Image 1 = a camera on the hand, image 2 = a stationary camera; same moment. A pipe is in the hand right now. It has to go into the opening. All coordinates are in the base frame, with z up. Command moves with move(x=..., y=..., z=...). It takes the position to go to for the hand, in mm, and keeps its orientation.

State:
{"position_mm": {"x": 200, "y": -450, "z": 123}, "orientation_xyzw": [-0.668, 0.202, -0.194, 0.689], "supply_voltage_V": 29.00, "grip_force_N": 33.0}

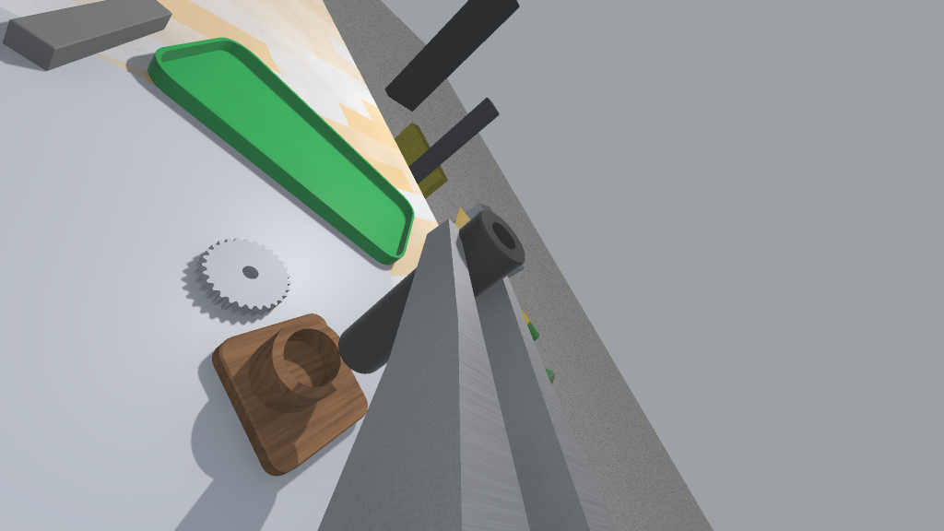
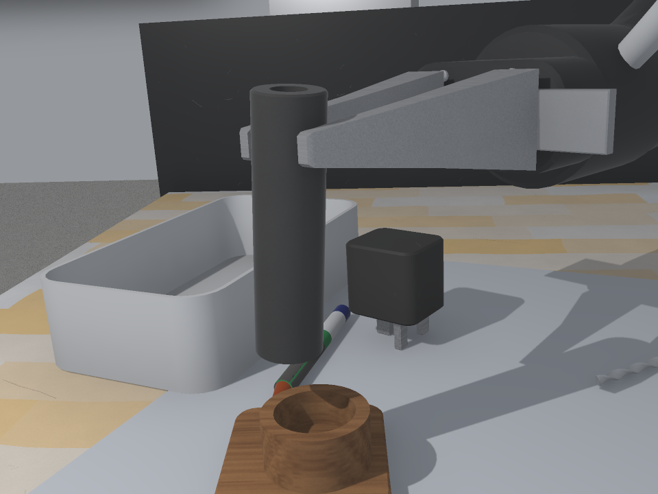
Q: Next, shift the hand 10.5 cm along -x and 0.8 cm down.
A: move(x=95, y=-450, z=115)
